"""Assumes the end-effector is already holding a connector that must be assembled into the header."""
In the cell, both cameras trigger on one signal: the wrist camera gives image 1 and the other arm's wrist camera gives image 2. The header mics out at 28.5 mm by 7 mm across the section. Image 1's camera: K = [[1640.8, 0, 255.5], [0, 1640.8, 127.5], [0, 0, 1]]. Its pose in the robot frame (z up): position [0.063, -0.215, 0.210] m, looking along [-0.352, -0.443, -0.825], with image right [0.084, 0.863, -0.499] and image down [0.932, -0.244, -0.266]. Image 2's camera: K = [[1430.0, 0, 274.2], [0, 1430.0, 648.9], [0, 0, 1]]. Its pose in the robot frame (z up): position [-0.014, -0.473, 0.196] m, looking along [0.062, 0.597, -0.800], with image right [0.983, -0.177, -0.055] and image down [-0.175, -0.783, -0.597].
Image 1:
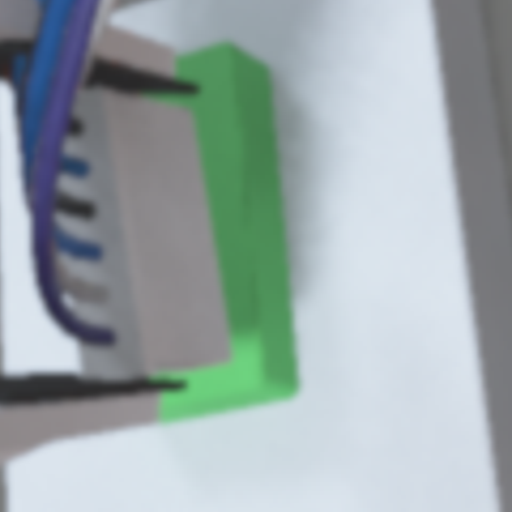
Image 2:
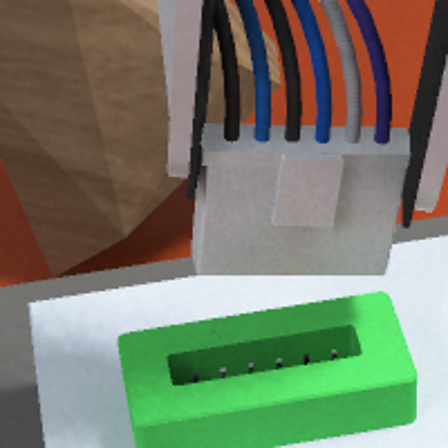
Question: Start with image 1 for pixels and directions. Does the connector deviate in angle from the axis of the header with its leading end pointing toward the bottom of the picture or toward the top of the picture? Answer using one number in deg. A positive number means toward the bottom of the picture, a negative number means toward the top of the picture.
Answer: -8

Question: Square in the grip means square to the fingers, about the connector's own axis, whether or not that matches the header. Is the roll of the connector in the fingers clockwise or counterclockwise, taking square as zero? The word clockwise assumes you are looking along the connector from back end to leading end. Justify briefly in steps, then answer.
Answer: Across its leading end, its midline runs from (166, 114) to (207, 368)
Square in the fingers, that would run from (192, 110) to (181, 369)
So it's rolled about 13° counterclockwise
Answer: Counterclockwise

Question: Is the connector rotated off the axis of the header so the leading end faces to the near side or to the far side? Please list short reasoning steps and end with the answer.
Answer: If it were straight, the connector would be seen about 35° from end-on
It's seen about 28° from end-on
Its back end leans 35 - 28 = 7° to the near side, so its leading end points to the far side
Answer: Far side

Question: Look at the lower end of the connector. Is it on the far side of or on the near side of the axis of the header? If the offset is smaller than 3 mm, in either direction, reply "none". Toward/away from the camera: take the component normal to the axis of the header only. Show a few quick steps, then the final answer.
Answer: Image 1: leading end at (186, 239), header at (171, 224)
Image 2: leading end at (288, 263), header at (264, 355)
Let g be the gap along the axis, d the offset away from image 1's camera, and s the offset downward in image 1
s ≈ 0.9 mm
In image 1 it looks -2.1 mm out along the axis: 0.58 g + 0.81 d = -2.1
In image 2 it looks 12.8 mm out along the axis: 0.75 g - 0.61 d - 0.27 s = 12.8
Solving: g = 9.7 mm, d = -9.5 mm
Answer: Near side
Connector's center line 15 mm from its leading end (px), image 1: (116, 233)
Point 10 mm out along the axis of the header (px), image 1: (123, 205)
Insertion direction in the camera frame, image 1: [0.50, 0.27, 0.82]
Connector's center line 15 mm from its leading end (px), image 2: (302, 170)
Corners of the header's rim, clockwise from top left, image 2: (166, 355), (353, 324), (363, 355), (172, 386)
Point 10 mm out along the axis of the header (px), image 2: (259, 301)
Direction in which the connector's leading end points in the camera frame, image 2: [-0.12, 0.65, 0.75]
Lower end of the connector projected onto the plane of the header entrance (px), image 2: (291, 315)
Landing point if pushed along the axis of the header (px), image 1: (232, 257)

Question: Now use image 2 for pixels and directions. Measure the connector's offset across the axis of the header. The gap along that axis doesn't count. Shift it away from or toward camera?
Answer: Toward
